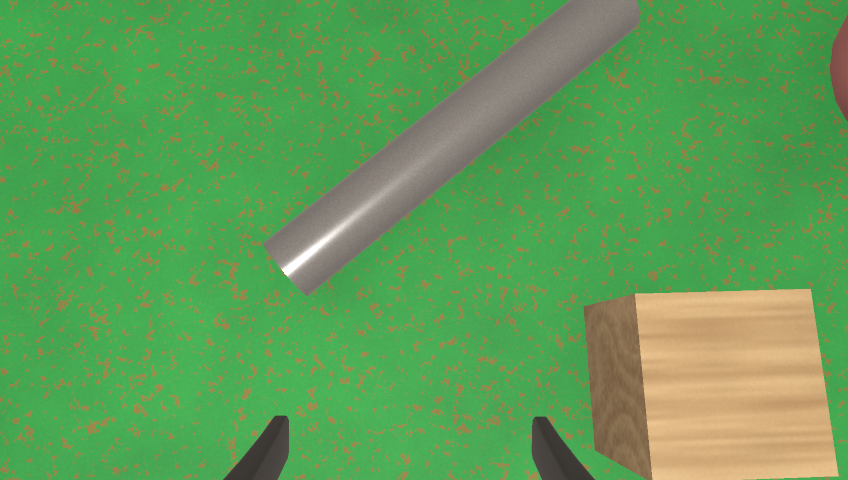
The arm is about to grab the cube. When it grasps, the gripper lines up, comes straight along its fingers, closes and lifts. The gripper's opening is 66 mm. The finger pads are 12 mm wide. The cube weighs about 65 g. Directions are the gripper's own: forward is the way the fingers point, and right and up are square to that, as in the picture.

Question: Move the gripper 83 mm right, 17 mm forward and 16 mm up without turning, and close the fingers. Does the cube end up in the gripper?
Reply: Yes
